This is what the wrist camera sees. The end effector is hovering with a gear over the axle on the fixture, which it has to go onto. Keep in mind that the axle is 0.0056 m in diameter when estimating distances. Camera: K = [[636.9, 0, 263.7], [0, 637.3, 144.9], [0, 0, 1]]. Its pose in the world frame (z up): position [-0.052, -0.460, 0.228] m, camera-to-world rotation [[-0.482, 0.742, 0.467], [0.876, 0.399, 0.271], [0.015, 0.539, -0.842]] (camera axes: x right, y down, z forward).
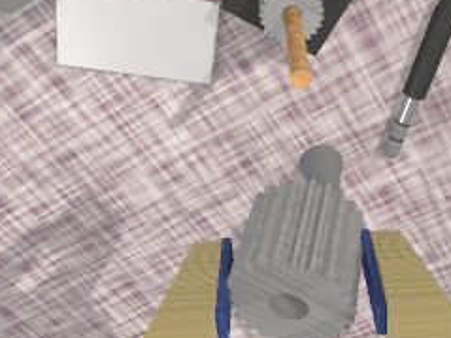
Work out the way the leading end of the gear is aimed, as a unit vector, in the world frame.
[-0.21, 0.14, -0.97]

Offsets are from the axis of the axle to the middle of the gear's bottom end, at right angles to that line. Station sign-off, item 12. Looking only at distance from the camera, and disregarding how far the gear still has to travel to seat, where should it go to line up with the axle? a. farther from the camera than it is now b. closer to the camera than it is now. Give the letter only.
a

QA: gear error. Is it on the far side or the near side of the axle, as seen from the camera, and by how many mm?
Near side, 3.0 mm

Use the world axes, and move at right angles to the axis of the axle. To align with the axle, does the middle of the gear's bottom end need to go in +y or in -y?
+y

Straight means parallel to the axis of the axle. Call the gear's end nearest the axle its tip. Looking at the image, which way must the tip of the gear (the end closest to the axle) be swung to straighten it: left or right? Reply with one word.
left

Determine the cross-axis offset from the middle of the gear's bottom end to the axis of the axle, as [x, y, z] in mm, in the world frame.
[1.0, 3.6, 0.0]

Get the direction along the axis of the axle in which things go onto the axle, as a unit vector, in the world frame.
[0.00, 0.00, -1.00]

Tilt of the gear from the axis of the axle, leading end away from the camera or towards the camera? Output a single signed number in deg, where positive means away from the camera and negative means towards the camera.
-5

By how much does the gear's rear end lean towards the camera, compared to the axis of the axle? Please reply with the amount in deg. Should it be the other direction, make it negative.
-5

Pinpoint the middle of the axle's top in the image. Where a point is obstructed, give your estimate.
(301, 79)

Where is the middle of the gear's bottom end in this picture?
(307, 221)

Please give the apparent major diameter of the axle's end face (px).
22

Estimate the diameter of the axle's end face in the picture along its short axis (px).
19

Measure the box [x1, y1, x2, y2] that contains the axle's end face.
[290, 70, 311, 89]

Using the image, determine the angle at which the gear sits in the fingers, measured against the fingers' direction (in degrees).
16

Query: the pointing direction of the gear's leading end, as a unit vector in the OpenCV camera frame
[0.21, -0.62, 0.76]

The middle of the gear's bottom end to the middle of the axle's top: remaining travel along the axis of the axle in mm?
60.0 mm

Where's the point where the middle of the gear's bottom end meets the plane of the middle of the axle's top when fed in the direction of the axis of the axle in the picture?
(290, 70)
